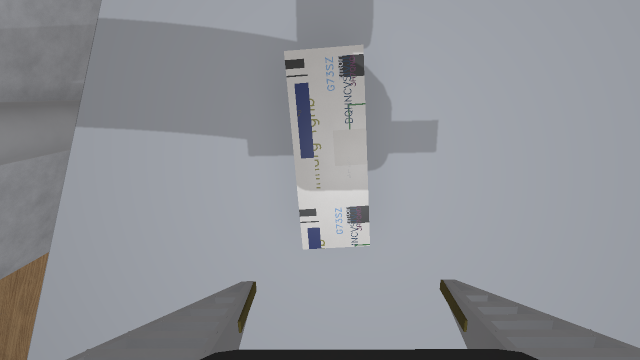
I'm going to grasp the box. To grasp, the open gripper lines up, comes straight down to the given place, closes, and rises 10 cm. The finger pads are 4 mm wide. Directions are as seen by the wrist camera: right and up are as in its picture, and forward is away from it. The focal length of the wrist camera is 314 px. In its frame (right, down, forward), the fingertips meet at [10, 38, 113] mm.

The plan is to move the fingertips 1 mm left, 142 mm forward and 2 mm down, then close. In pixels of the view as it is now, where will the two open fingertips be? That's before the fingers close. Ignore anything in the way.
[290, 230] and [371, 228]

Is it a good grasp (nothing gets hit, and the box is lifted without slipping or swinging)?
Yes

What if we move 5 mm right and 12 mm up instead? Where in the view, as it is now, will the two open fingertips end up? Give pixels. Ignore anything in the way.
[270, 254] and [454, 251]

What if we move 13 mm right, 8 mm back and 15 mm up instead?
[289, 249] and [487, 247]

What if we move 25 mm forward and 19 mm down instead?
[267, 309] and [417, 308]
